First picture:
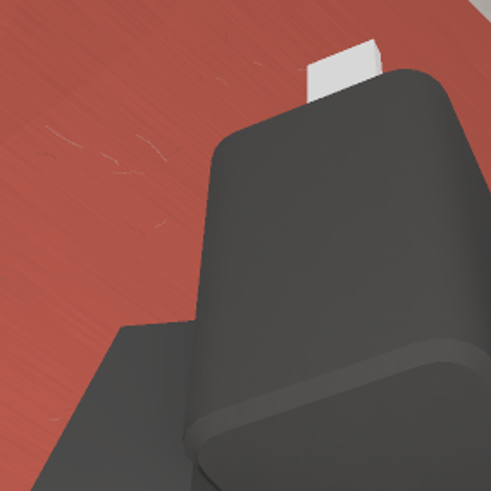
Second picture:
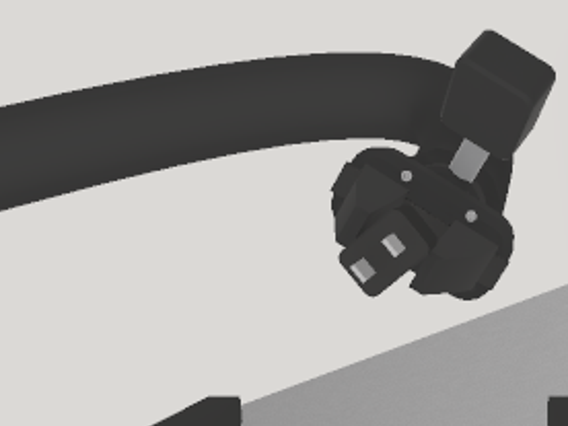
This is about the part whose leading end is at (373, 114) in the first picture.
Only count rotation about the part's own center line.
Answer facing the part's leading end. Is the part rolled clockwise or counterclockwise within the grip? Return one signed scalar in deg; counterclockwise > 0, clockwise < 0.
-20
